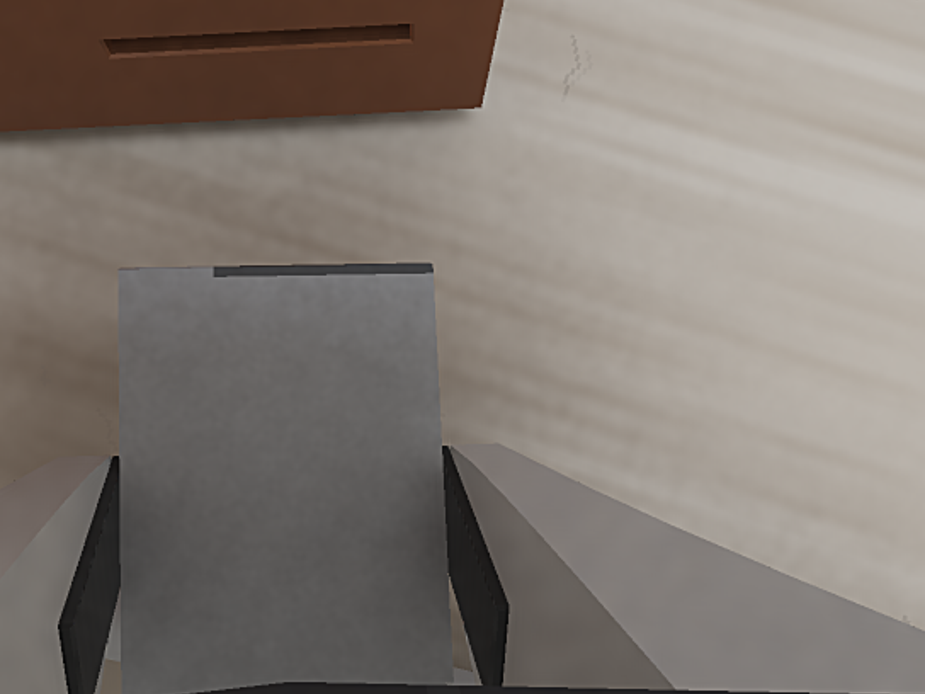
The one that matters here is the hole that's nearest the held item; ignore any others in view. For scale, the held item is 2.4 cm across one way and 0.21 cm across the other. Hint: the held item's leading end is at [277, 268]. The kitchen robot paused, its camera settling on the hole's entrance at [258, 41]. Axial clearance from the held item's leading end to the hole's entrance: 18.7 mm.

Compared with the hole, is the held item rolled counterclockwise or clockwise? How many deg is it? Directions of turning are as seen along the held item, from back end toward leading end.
Clockwise, 6°
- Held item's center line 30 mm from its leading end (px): [288, 663]
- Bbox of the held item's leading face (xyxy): [117, 261, 432, 274]
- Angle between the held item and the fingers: 58°
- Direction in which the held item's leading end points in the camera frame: [-0.04, -0.99, 0.12]
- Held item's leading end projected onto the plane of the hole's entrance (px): [271, 40]
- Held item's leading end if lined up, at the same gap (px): [263, 269]
